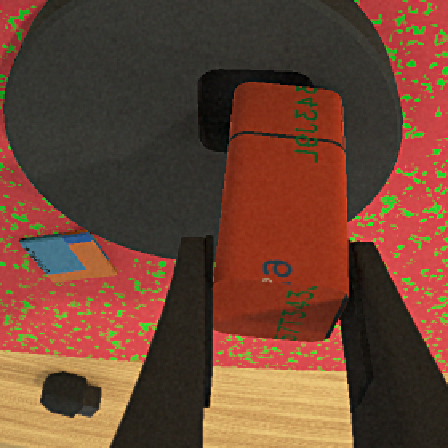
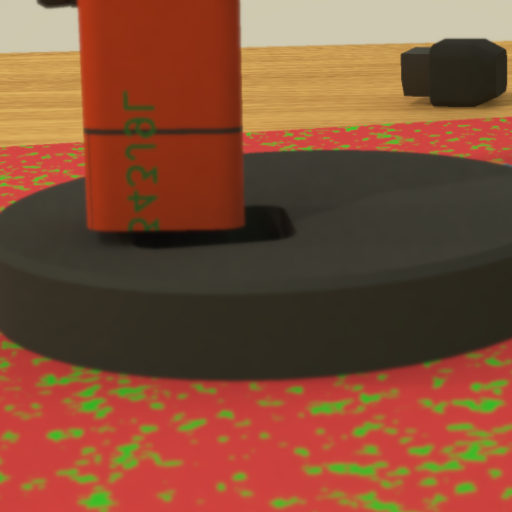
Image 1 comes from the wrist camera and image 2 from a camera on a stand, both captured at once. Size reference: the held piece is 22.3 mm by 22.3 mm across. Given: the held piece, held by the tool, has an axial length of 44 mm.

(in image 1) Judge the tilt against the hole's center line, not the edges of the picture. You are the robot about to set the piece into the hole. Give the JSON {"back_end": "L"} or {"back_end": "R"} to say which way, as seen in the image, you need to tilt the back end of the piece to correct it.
{"back_end": "R"}
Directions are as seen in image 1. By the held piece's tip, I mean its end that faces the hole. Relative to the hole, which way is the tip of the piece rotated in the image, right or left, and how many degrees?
Right, 3.1 degrees
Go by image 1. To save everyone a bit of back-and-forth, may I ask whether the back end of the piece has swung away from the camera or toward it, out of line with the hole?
Away
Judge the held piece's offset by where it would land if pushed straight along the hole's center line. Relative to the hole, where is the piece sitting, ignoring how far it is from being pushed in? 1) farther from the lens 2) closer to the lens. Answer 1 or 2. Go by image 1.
1
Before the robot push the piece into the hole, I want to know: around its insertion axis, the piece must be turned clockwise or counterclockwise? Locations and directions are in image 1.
Counterclockwise
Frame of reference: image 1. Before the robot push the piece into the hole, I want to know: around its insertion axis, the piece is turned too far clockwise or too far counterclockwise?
Too far clockwise
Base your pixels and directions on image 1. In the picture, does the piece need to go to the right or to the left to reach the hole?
It needs to go to the left.
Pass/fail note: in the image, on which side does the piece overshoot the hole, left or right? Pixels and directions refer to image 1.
Right
